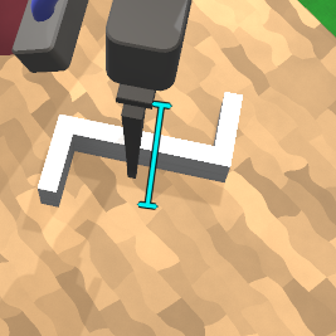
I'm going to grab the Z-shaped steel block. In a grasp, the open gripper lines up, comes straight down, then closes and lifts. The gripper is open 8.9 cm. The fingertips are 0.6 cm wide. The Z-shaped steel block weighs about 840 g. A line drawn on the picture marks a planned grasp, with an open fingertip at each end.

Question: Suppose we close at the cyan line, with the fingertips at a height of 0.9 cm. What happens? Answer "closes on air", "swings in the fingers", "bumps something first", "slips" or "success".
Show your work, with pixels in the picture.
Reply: Open fingertips: (147, 205) and (161, 104)
Way in: clear.
The fingers overlap it by 2.2 cm from their tips.
Width at the pads: 1.4 cm
Once gripped, the pads press on it head-on.
Weight: about 840 g
Center of mass: (142, 148), 1.0 cm horizontally from the middle of where it's gripped
The pads can hold that.
Answer: success
